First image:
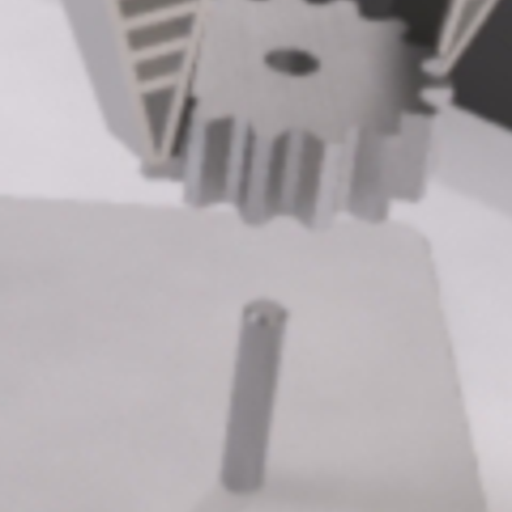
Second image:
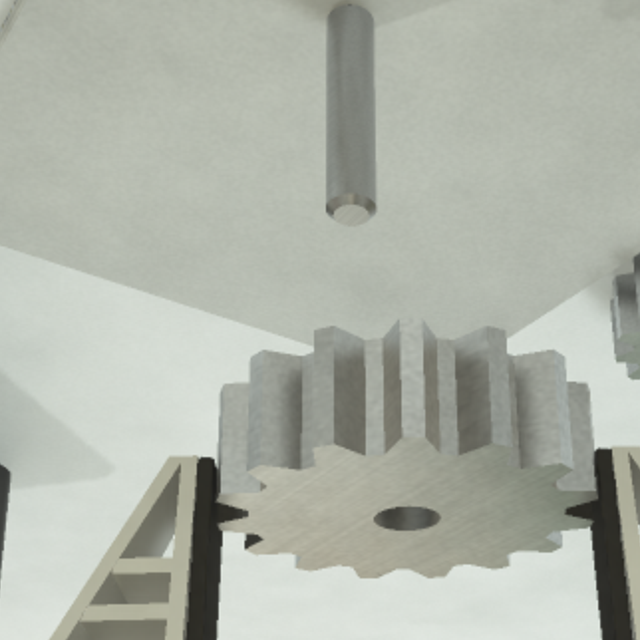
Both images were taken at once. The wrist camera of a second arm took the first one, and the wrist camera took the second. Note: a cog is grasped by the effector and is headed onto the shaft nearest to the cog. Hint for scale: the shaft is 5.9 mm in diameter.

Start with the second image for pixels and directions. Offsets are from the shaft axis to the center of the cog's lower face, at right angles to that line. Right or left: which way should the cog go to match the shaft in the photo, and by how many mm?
Left, 5.5 mm
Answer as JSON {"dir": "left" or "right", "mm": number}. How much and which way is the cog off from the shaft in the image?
{"dir": "right", "mm": 5.5}
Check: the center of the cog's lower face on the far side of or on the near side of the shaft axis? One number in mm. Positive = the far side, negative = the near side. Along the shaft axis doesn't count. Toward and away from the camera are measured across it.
-4.3
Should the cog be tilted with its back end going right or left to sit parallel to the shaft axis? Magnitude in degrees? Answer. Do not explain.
0°
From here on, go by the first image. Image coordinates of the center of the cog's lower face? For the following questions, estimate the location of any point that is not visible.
x=280, y=147
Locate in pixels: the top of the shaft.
x=266, y=307
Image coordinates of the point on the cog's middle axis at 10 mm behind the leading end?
x=290, y=74
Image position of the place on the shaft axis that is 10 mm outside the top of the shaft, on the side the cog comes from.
x=275, y=241
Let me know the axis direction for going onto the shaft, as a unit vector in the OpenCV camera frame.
[-0.11, 0.78, 0.62]
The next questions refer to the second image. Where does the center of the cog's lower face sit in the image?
x=404, y=414
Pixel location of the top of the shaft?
x=351, y=215
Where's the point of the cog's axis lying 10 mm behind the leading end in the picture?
x=406, y=503
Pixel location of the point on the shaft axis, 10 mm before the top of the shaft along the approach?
x=351, y=291
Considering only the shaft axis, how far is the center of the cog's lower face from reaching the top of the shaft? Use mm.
27.4 mm
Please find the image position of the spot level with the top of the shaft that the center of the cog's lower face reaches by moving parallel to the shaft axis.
x=400, y=192
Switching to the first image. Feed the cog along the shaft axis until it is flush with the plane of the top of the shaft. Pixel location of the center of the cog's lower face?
x=253, y=335
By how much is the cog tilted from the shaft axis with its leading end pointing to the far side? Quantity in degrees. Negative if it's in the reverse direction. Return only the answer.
0
